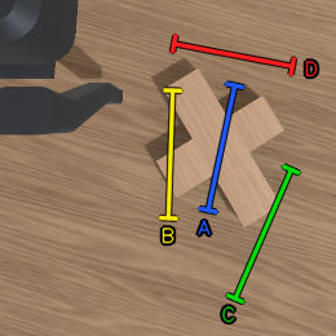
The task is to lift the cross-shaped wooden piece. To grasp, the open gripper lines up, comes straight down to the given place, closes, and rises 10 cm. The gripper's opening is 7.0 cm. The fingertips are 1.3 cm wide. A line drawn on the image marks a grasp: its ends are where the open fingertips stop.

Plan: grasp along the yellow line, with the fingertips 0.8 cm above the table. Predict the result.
A finger hits the cross-shaped wooden piece on the way in.
